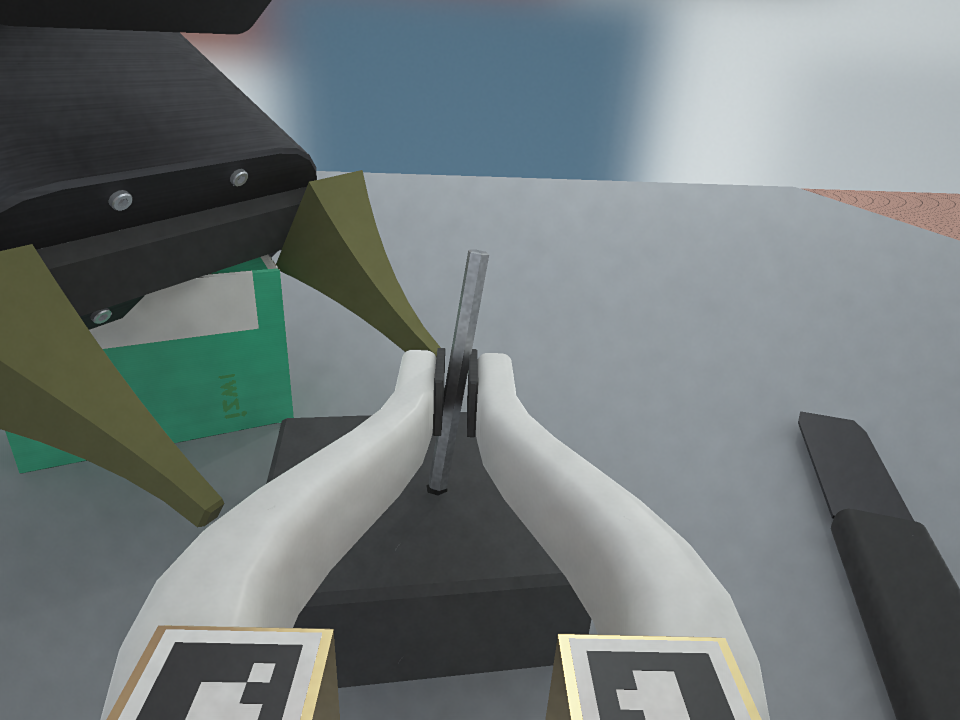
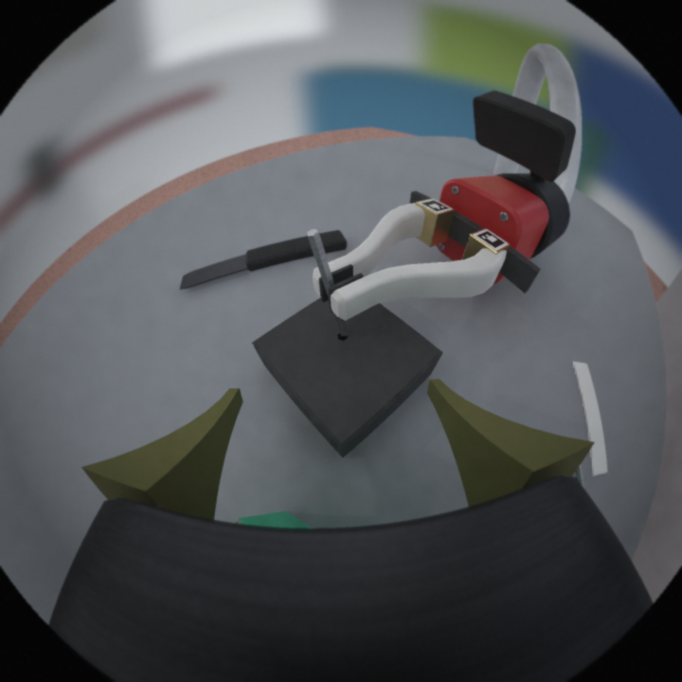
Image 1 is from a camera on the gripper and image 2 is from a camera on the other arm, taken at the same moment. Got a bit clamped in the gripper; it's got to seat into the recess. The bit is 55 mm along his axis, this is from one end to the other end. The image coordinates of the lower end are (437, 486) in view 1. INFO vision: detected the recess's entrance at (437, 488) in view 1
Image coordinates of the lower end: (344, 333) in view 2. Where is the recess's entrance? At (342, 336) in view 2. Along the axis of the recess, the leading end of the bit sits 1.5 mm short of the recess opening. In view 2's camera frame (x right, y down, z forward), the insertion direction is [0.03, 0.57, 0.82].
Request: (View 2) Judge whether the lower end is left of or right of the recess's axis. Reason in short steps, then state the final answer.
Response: Lower end at (344, 333), recess at (342, 336)
Gap along the axis ≈ 1.5 mm
Pushed straight in, it lands at (344, 334)
Its miss has a component of 2.2 px right
Scale that way ≈ 2.08 px/mm
Offset = 2.2 / 2.08 = 1.1 mm
Answer: right
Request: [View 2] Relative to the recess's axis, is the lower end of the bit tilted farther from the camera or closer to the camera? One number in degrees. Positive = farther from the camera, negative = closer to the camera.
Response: -2
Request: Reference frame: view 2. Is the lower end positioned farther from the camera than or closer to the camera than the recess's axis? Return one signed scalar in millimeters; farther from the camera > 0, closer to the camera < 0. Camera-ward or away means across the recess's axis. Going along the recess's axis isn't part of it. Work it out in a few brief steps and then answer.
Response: View 2: lower end at (344, 333), recess at (342, 336)
View 1: lower end at (437, 486), recess at (437, 488)
Let g be the gap along the axis, d the offset away from view 2's camera, and s the offset to the right in view 2
s ≈ 1.0 mm
In view 2 it looks 1.5 mm out along the axis: 0.59 g + 0.81 d - 0.01 s = 1.5
In view 1 it looks 0.4 mm out along the axis: 0.79 g - 0.34 d - 0.51 s = 0.4
Solving: g = 1.5 mm, d = 0.8 mm
Answer: 0.8
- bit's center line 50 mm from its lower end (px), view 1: (474, 274)
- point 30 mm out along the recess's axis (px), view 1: (439, 374)
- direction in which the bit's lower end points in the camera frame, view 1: [-0.18, 0.93, 0.31]
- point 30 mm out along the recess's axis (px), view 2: (340, 291)
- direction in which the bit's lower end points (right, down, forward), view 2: [0.20, 0.59, 0.78]
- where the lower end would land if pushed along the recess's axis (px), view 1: (437, 491)
